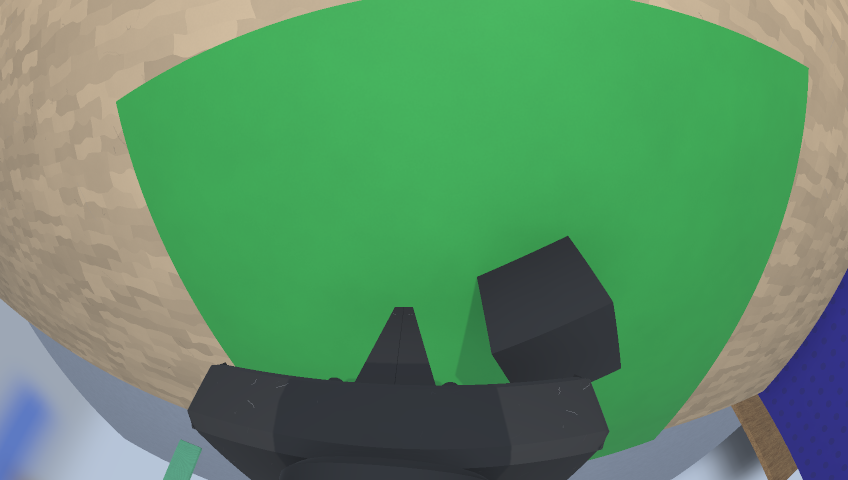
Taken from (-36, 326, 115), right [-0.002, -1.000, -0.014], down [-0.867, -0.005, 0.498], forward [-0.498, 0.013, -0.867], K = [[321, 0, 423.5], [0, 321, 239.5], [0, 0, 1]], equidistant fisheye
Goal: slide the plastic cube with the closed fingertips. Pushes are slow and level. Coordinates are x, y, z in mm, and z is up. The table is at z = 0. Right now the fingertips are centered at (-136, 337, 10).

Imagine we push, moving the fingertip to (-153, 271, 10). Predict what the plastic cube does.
It slides, and turns counterclockwise by about 30° (seen from above).
